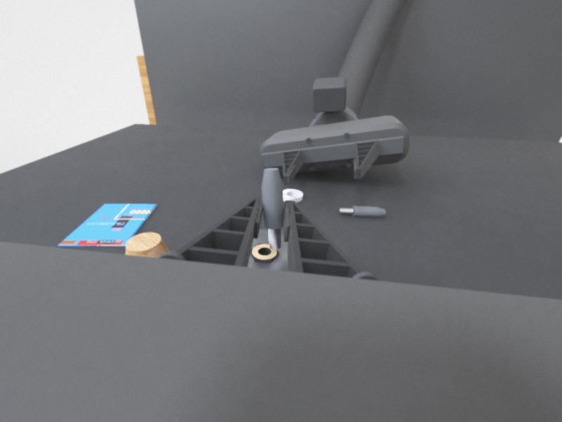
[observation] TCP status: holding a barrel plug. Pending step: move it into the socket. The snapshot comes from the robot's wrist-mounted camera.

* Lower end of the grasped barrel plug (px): (275, 248)
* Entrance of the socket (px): (264, 251)
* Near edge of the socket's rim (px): (264, 255)
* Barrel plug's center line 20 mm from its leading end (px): (273, 205)
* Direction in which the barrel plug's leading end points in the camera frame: [0.04, 0.94, 0.33]
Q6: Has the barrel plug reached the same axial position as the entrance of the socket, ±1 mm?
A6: Yes
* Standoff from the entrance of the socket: 0.5 mm
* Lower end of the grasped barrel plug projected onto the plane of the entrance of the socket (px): (275, 249)
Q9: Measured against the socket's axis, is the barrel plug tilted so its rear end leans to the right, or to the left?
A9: Left
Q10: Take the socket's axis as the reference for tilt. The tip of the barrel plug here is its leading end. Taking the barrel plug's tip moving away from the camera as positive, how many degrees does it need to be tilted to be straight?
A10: 9°
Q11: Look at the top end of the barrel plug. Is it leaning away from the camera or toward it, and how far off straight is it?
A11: Away from the camera, 9 degrees
